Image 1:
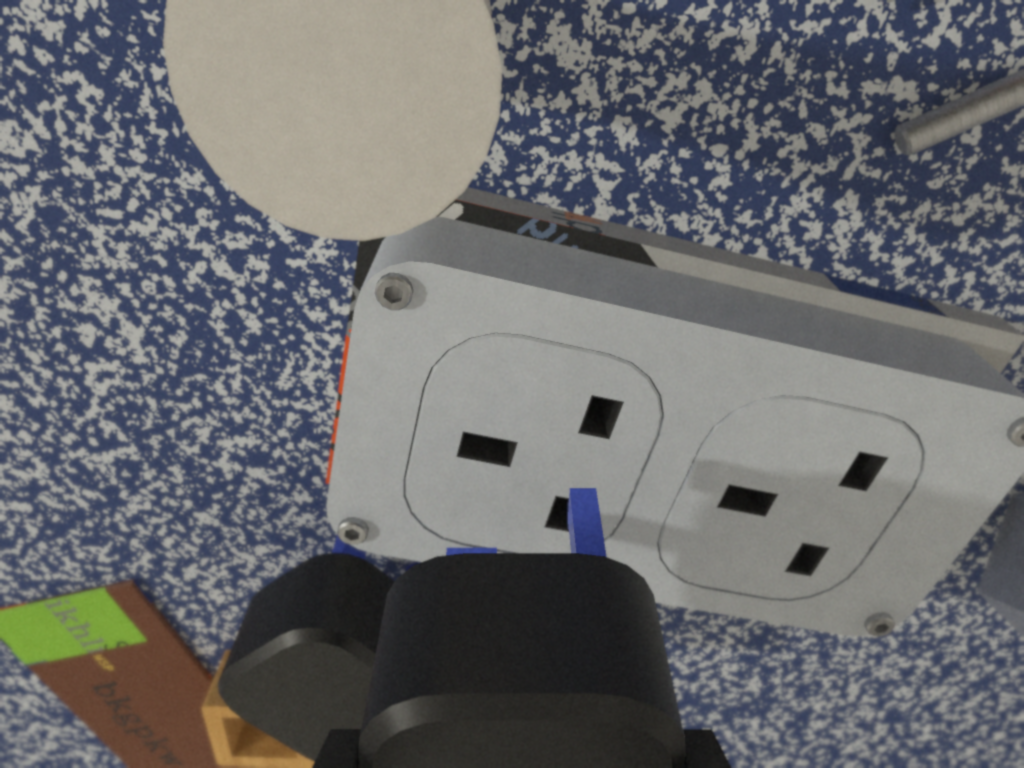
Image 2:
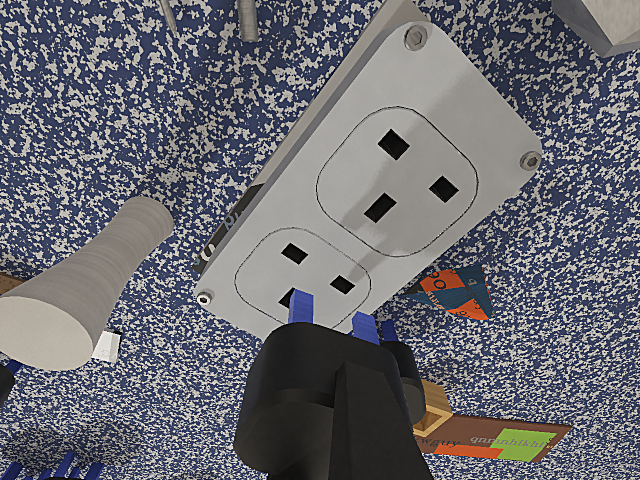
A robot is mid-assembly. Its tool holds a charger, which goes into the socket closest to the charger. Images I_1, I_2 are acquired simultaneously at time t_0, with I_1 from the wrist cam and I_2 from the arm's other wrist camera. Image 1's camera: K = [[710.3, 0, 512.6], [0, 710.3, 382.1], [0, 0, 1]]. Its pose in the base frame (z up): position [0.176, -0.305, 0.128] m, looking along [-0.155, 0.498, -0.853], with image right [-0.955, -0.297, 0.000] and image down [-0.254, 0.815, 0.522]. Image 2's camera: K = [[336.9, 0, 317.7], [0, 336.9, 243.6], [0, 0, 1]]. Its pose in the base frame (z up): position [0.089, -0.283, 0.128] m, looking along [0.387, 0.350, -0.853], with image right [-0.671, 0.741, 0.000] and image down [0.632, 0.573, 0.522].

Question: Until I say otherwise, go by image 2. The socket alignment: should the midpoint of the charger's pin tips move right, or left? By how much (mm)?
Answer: left, 6.5 mm
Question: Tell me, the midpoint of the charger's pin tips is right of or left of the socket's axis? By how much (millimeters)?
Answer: right, 6.5 mm
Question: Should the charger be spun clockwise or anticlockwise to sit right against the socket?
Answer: clockwise
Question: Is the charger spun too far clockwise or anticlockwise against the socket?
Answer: anticlockwise
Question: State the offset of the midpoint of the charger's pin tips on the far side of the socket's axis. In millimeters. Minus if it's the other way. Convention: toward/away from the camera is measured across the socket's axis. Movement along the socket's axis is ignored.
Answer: 4.8
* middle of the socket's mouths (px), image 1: (529, 457)
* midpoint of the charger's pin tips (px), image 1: (519, 554)
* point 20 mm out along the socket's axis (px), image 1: (531, 539)
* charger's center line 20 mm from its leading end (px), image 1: (520, 660)
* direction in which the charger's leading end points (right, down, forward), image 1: [0.00, -0.52, 0.85]
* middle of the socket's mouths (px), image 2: (303, 286)
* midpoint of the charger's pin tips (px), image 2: (320, 325)
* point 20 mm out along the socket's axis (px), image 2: (300, 325)
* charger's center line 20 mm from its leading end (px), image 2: (321, 376)
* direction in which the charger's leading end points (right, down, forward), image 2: [0.00, -0.52, 0.85]
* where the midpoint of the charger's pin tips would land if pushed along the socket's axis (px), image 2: (320, 296)
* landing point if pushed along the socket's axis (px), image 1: (518, 493)
